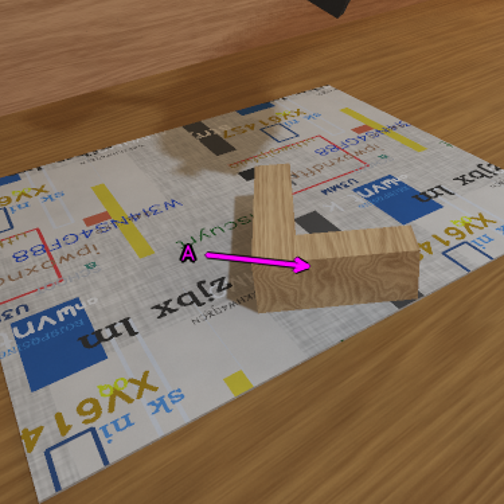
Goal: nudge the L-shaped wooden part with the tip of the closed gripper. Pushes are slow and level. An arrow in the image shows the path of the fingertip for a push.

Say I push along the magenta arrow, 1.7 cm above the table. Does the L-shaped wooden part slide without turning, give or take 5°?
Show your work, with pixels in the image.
The push goes from [207, 255] to [306, 266].
In the image, it goes mostly right.
The center of mass is at [304, 243].
The push's line passes below the center of mass.
Pushing right, below the center of mass, turns it counterclockwise.
Answer: No
